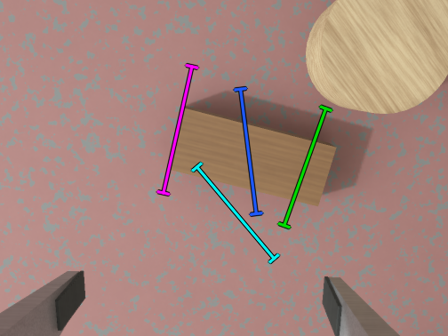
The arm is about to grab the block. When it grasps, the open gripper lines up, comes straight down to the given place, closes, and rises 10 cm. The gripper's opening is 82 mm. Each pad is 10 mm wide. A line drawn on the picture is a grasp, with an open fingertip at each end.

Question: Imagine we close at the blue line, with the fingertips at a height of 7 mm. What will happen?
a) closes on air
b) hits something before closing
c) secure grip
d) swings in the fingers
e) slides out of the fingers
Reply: c
